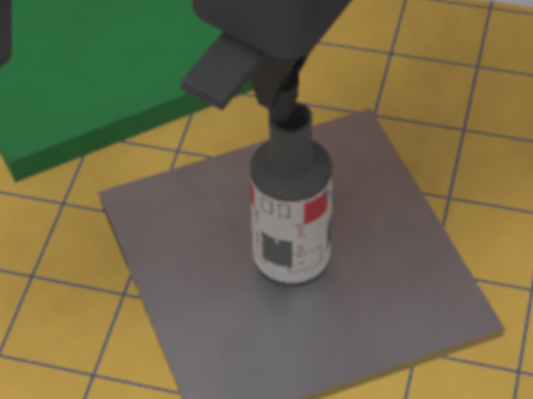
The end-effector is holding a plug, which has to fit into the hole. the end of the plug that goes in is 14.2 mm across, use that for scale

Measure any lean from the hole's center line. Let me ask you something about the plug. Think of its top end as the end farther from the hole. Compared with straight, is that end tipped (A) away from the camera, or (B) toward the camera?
B
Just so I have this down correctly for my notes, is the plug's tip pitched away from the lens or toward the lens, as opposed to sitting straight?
Away
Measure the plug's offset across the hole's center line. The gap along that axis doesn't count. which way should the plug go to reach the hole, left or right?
right
